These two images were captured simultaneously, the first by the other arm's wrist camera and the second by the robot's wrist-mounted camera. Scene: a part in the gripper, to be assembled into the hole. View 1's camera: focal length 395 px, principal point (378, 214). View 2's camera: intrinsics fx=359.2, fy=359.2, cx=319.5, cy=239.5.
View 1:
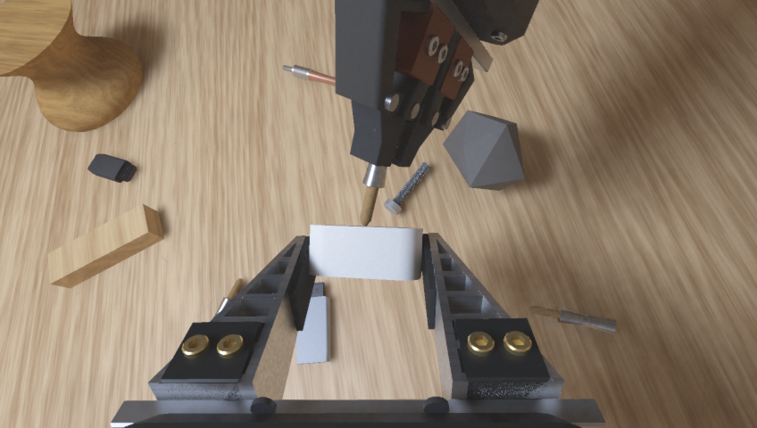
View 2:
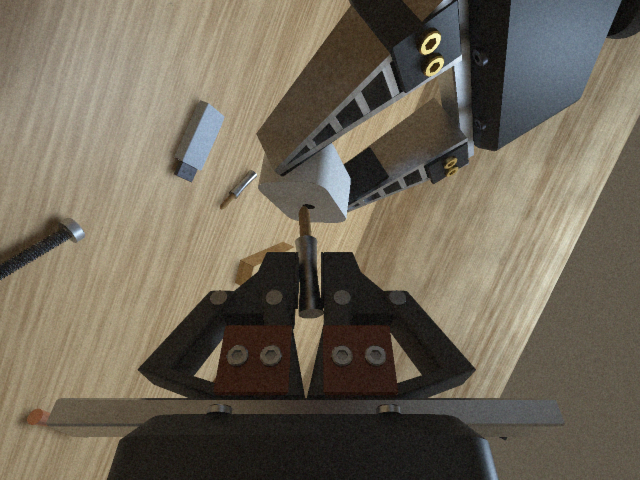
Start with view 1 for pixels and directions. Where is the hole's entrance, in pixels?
(363, 226)
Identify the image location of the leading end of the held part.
(364, 225)
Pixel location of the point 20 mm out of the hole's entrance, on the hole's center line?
(365, 167)
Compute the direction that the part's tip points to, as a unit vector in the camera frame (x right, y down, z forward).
[-0.22, 0.93, 0.29]
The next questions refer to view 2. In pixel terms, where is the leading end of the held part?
(303, 207)
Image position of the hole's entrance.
(308, 206)
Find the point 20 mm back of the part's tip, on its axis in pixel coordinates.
(307, 255)
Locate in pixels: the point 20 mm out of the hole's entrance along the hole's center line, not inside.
(300, 260)
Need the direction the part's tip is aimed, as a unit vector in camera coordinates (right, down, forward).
[-0.08, -0.83, 0.55]
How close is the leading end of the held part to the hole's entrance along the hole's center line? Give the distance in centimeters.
0.0 cm
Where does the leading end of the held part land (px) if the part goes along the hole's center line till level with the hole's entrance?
(304, 206)
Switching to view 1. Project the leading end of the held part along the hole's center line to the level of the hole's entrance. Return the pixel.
(364, 226)
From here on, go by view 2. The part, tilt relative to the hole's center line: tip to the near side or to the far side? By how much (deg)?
19° to the far side
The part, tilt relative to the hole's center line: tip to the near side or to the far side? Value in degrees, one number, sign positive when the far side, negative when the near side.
19
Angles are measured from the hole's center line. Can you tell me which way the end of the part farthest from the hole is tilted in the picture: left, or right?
Right
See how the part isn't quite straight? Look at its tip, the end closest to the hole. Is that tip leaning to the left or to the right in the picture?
Left
